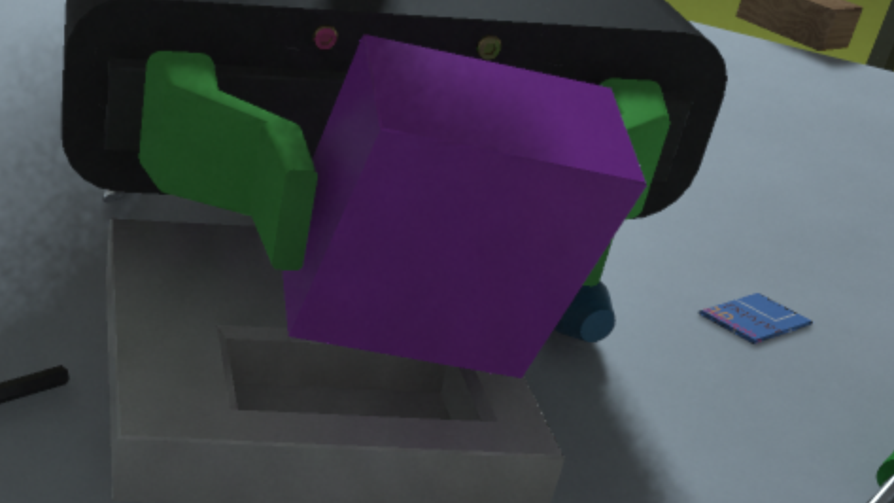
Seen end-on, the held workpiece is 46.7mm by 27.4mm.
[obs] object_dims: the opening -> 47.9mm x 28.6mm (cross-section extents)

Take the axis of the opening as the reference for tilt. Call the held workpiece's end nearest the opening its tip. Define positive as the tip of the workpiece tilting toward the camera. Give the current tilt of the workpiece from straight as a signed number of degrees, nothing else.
-11

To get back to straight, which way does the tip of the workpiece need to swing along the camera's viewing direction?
Toward the camera

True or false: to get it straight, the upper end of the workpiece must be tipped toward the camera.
False

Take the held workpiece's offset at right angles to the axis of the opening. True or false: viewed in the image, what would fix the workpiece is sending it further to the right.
False

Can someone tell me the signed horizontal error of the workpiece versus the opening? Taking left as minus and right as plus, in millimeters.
+6 mm

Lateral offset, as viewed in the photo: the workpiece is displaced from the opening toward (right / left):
Right

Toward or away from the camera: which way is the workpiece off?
Away from the camera

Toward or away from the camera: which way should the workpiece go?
Toward the camera

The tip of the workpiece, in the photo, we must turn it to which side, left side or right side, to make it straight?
right

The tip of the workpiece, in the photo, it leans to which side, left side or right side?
left

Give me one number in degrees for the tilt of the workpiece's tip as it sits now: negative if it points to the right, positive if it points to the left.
+12°
